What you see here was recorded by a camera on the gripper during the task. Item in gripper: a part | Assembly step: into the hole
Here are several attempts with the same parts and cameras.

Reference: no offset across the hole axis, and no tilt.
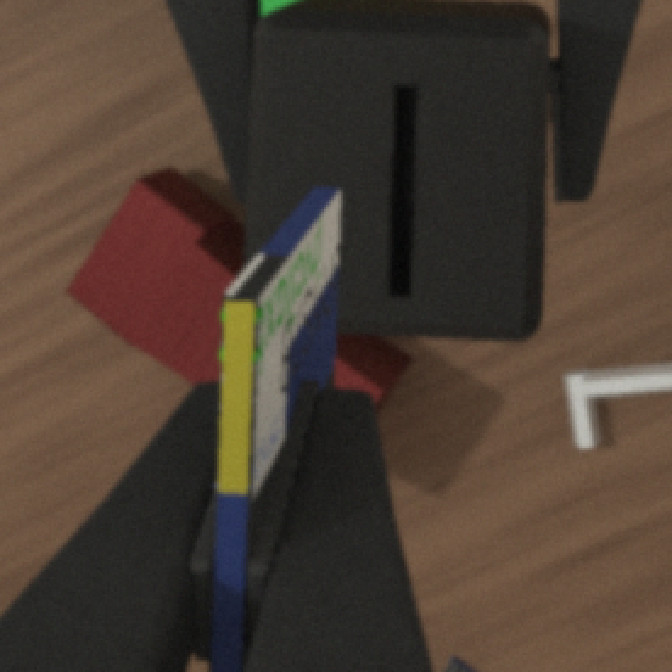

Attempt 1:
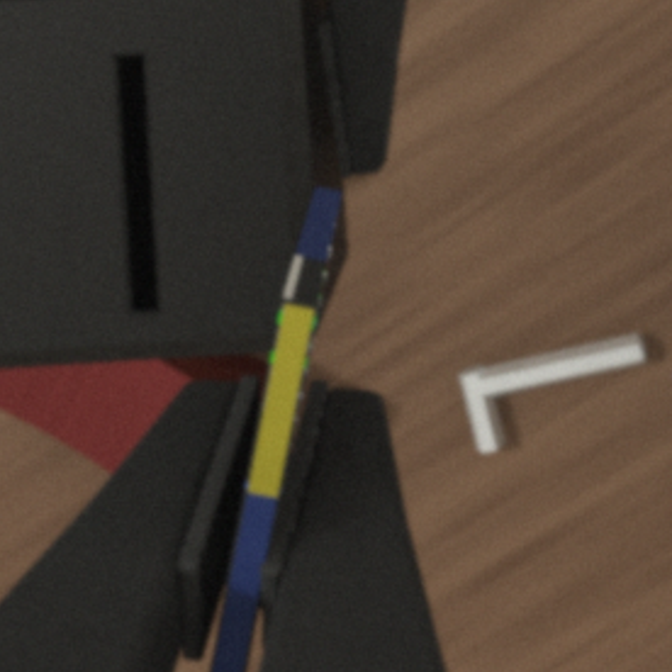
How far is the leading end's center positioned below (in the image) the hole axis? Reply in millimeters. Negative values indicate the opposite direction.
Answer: +7
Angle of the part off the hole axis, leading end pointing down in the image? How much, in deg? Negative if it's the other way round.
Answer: 0
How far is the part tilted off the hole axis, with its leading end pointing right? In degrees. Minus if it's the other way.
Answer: -3
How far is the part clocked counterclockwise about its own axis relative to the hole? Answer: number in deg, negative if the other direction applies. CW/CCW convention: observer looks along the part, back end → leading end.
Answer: -15
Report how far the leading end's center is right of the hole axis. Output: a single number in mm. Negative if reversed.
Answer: +19

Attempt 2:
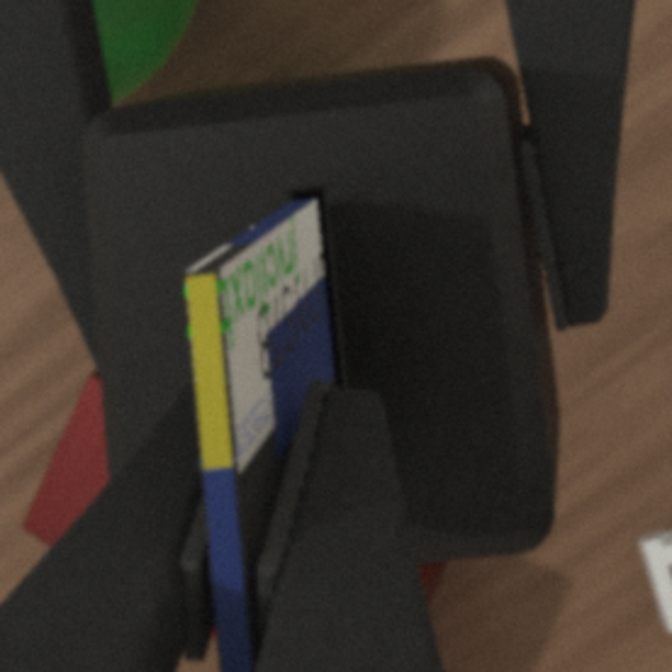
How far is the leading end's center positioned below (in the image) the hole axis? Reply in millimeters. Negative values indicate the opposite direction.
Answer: 0
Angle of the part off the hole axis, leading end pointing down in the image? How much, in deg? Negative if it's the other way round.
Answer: 0
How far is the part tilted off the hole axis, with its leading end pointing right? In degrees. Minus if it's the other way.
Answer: 0
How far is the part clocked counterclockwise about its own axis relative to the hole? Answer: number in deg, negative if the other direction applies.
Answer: 0
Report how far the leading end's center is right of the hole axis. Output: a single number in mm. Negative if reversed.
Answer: 0
